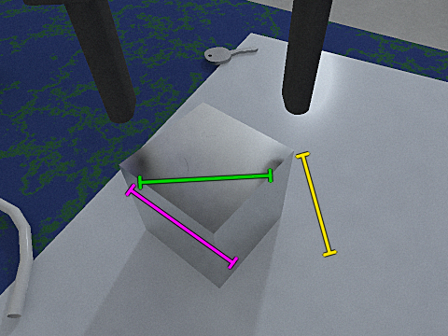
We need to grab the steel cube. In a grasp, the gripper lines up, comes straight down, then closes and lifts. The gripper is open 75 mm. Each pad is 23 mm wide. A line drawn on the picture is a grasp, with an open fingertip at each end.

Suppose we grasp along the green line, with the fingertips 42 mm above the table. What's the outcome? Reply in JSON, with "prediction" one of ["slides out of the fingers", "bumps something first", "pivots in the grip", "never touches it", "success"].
{"prediction": "bumps something first"}
